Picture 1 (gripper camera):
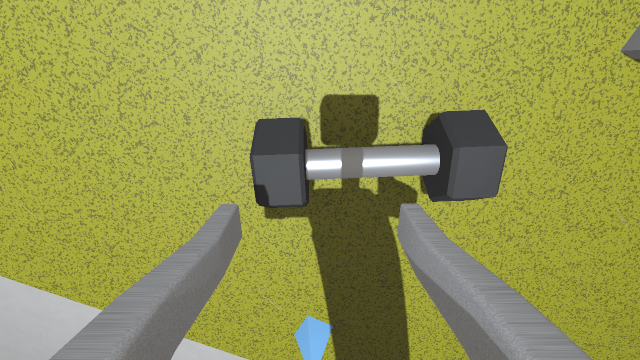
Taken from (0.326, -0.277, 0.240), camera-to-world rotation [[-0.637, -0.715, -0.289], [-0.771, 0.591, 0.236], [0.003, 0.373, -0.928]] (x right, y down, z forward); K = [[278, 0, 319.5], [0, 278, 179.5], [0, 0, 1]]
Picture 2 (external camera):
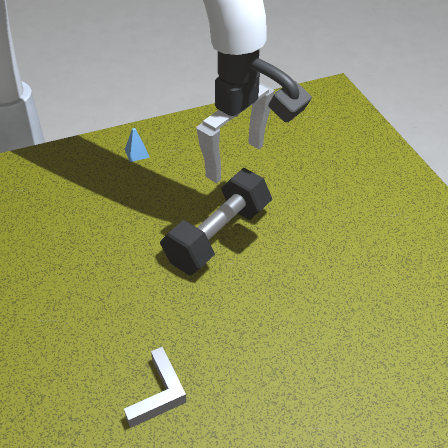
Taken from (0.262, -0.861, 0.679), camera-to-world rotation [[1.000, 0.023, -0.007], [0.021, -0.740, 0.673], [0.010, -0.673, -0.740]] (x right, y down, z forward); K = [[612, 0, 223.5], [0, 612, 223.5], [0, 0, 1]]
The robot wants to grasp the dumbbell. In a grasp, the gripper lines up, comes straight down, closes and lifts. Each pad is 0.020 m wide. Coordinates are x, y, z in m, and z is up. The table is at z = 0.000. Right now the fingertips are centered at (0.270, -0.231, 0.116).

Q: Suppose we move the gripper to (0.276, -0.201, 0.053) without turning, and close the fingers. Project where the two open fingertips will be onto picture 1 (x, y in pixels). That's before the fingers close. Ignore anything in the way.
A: (228, 194) and (337, 193)

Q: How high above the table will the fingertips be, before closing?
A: 0.053 m

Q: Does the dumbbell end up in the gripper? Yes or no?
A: No
